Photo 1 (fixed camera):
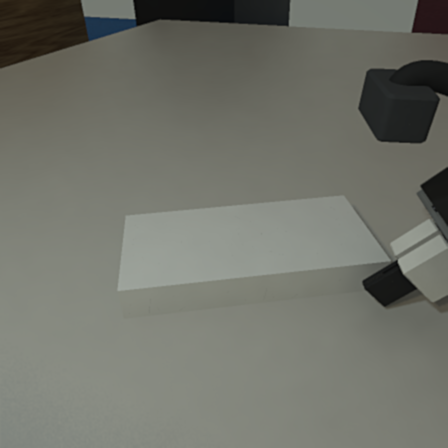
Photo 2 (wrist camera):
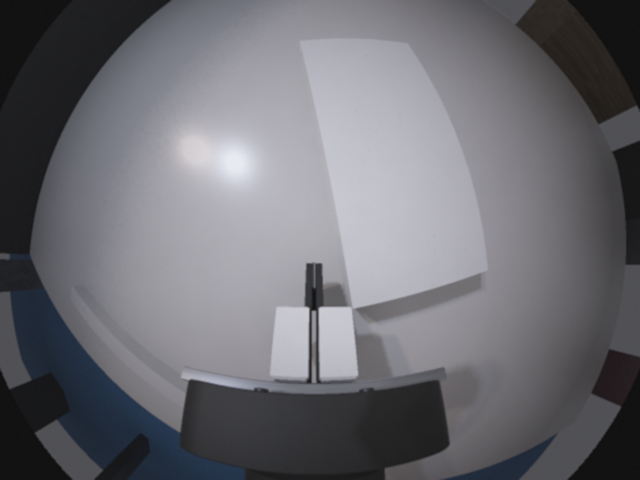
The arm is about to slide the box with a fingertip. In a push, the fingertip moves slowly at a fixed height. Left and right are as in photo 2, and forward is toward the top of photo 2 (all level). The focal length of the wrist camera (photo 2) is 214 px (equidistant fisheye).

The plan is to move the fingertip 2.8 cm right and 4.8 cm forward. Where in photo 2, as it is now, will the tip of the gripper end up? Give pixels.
[362, 190]

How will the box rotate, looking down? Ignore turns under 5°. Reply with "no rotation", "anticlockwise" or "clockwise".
anticlockwise
